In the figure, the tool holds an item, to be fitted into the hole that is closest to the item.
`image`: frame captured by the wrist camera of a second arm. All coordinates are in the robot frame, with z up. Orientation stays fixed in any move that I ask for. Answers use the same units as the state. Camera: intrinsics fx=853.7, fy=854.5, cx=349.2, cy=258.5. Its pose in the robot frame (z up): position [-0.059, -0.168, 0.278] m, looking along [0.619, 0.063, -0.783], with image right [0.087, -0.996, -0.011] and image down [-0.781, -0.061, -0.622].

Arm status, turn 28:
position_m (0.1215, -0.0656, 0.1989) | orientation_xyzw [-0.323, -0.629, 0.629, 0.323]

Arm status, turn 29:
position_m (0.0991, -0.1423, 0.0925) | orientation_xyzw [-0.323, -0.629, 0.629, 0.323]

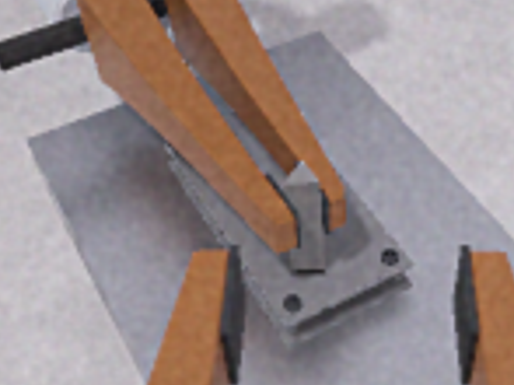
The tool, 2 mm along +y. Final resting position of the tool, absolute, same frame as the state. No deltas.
(0.0991, -0.1403, 0.0925)
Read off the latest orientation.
[-0.323, -0.629, 0.629, 0.323]
